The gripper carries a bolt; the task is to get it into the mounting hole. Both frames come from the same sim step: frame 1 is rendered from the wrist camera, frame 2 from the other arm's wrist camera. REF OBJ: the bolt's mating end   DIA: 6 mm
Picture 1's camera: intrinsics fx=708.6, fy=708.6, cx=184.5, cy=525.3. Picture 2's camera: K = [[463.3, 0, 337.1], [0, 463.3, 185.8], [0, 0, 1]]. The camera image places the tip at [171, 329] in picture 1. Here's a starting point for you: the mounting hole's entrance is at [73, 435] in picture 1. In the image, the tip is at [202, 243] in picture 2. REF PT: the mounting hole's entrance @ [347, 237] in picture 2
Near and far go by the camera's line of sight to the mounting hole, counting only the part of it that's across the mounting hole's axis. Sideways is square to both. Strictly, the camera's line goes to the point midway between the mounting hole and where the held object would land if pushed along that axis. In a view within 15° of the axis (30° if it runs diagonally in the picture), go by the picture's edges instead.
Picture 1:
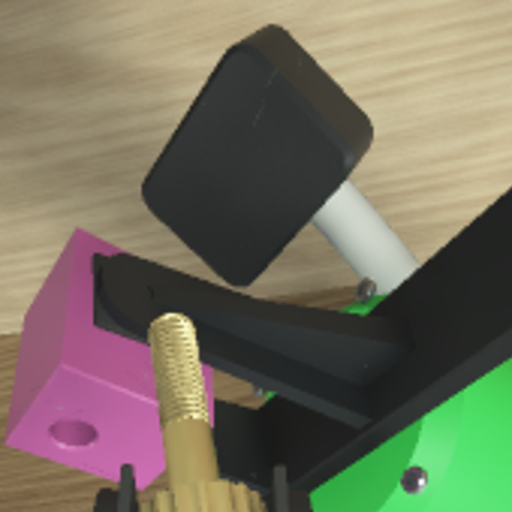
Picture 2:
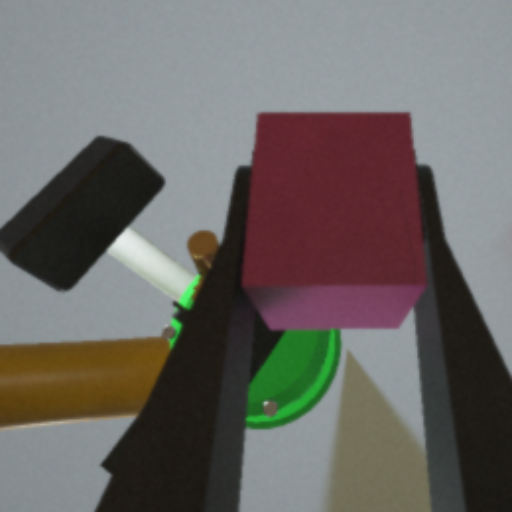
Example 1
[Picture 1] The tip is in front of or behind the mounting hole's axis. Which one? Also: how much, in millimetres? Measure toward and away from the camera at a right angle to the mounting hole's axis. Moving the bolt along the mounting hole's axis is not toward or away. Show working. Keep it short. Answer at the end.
Picture 1: tip at [171, 329], mounting hole at [73, 435]
Picture 2: tip at [202, 243], mounting hole at [347, 237]
Let g be the gap along the axis, d the offset away from picture 1's camera, and s the offset to the right in picture 1
s ≈ 12.7 mm
In picture 1 it looks -14.8 mm out along the axis: 0.81 g + 0.59 d - 0.04 s = -14.8
In picture 2 it looks -27.7 mm across the axis (right is positive): 0.94 d - 0.35 s = -27.7
Solving: g = 0.4 mm, d = -24.7 mm
Answer: In front, 24.7 mm

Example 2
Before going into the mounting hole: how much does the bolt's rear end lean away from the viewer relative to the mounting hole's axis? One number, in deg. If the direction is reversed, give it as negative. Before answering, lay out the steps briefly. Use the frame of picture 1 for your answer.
Tip at [171, 329]
20 mm back along its center line: [190, 457]
If it were straight, that would be at [169, 458]
The difference has a component of 2.2 px toward the viewer
At about 5.14 px/mm, that's 2.2 / 5.14 = 0.4 mm
Its rear end leans asin(0.4 / 20) = 1° that way, so its tip points away from the viewer
Answer: -1

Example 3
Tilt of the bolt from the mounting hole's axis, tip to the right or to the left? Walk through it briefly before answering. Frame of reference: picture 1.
Tip at [171, 329]
20 mm back along its center line: [190, 457]
If it were straight, that would be at [169, 458]
The difference has a component of 20.8 px to the right
At about 8.75 px/mm, that's 20.8 / 8.75 = 2.4 mm
Its rear end leans asin(2.4 / 20) = 7° that way, so its tip points to the left
Answer: Left
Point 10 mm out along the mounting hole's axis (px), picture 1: [68, 489]
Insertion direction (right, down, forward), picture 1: [0.00, -0.87, 0.49]
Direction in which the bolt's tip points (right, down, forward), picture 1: [-0.12, -0.86, 0.50]
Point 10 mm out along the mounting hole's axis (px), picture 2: [346, 254]
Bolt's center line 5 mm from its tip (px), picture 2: [206, 254]
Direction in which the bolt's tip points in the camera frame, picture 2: [0.07, -0.54, -0.84]
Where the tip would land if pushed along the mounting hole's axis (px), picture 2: [201, 242]
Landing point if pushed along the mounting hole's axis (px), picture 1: [171, 327]

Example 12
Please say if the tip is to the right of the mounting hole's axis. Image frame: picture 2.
No

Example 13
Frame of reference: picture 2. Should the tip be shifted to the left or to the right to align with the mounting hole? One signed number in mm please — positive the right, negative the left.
+26.5
